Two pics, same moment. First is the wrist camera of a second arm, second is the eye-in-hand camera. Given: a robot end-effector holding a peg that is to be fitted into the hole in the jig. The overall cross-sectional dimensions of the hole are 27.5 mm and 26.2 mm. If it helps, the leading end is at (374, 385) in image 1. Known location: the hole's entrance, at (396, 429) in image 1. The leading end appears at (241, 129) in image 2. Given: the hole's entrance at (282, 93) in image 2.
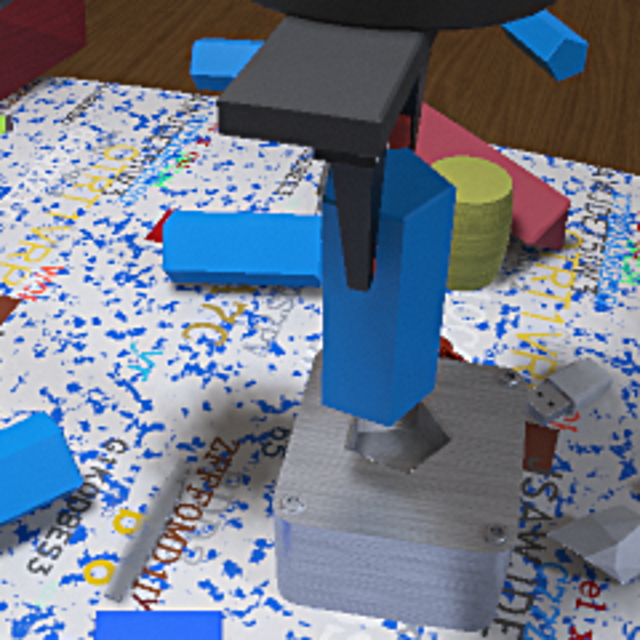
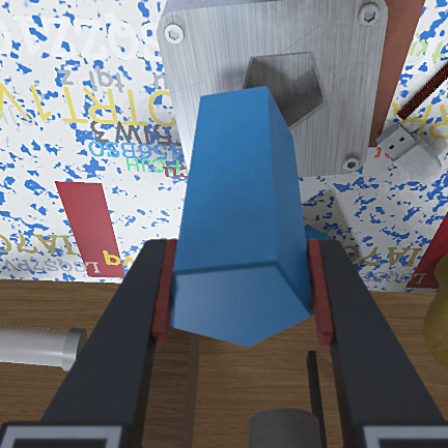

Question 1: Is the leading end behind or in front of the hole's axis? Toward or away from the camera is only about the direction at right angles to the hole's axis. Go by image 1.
in front

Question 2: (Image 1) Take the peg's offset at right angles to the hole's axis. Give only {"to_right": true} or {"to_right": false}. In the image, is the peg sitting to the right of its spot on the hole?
{"to_right": false}

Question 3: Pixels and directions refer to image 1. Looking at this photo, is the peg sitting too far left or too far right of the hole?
It's sitting too far left.

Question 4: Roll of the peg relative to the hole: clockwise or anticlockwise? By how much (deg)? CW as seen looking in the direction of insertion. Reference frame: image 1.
anticlockwise, 4°

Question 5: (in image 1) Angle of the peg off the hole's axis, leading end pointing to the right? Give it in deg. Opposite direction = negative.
0

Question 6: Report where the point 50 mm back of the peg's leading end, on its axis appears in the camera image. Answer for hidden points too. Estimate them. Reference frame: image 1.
(383, 211)

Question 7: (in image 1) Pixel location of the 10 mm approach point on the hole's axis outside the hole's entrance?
(399, 403)

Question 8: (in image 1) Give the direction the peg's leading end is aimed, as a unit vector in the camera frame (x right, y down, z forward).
[0.01, 0.71, 0.70]

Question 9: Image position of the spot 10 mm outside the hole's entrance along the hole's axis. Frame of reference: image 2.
(284, 110)

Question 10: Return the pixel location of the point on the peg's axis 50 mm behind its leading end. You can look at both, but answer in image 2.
(237, 275)

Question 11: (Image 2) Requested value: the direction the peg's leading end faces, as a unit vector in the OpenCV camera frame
[0.01, -0.74, 0.67]

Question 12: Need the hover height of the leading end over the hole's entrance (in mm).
27.6 mm

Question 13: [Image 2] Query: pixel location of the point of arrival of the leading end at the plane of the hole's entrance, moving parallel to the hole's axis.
(241, 81)

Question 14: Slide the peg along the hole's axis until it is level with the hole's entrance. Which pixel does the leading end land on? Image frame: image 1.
(369, 461)
